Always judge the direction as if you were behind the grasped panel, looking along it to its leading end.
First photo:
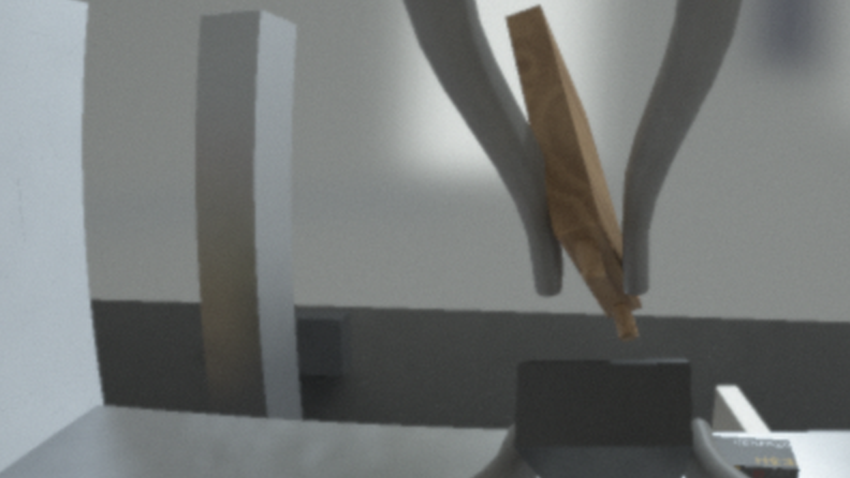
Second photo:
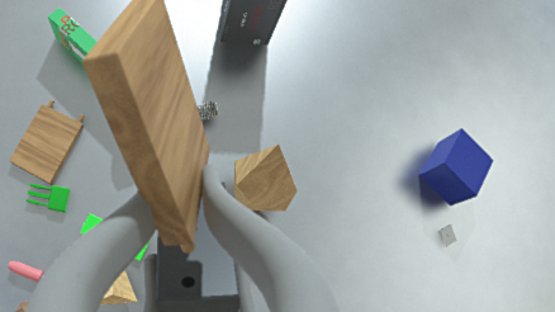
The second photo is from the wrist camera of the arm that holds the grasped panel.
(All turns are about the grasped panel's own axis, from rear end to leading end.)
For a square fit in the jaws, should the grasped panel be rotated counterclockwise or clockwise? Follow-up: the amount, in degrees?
10° counterclockwise
